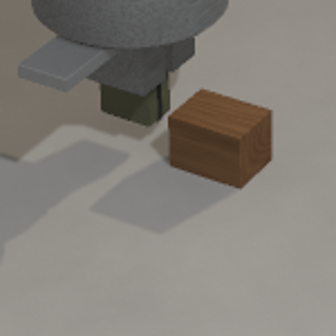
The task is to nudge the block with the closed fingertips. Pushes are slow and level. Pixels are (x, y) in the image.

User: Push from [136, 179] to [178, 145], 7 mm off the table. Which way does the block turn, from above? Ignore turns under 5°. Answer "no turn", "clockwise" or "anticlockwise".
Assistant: clockwise
